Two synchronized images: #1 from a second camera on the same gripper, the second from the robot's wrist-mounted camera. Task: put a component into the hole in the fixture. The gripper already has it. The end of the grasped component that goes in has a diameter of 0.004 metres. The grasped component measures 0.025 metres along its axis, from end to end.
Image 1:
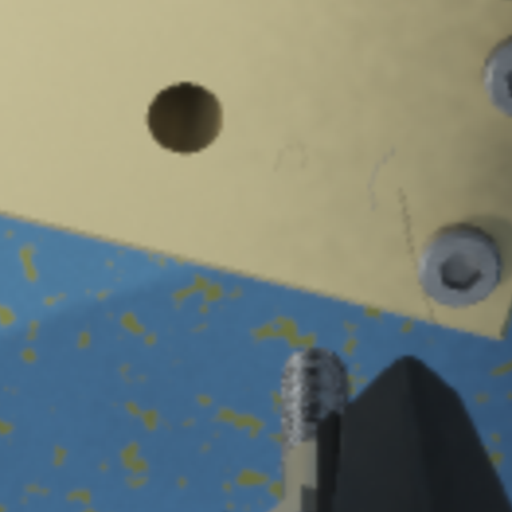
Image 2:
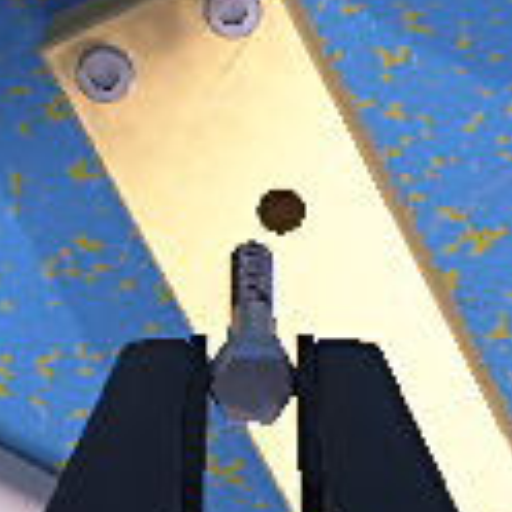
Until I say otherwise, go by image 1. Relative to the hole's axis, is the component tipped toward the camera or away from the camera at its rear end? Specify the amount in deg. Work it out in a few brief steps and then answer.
If it were straight, the component would be seen about 27° from end-on
It's seen about 24° from end-on
Its rear end leans 27 - 24 = 3° toward the camera, so its tip points away from the camera
Answer: 3° toward
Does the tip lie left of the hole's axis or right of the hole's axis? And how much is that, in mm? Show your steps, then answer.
Tip at (315, 376), hole at (185, 118)
Gap along the axis ≈ 36.0 mm
Pushed straight in, it lands at (280, 143)
Its miss has a component of 91.7 px right
Scale that way ≈ 14.26 px/mm
Offset = 91.7 / 14.26 = 6.4 mm
Answer: 6.4 mm right
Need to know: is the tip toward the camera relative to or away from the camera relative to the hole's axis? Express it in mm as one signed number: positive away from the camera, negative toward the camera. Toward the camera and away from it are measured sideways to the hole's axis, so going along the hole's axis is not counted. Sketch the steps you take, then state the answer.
Image 1: tip at (315, 376), hole at (185, 118)
Image 2: tip at (251, 259), hole at (281, 210)
Let g be the gap along the axis, d the offset away from image 1's camera, and s the offset to the right in image 1
s ≈ 6.4 mm
In image 1 it looks 15.6 mm out along the axis: 0.37 g + 0.93 d - 0.04 s = 15.6
In image 2 it looks 4.2 mm out along the axis: 0.29 g - 0.69 d - 0.66 s = 4.2
Solving: g = 35.8 mm, d = 2.8 mm
Answer: 2.8
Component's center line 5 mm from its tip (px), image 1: (315, 411)
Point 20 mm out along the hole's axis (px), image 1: (193, 235)
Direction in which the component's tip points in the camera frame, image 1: [0.00, -0.35, 0.94]
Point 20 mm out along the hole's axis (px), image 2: (284, 269)
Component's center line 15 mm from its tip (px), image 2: (251, 332)
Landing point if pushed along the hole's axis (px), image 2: (252, 154)
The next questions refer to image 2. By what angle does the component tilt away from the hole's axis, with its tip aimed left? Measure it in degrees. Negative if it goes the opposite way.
0
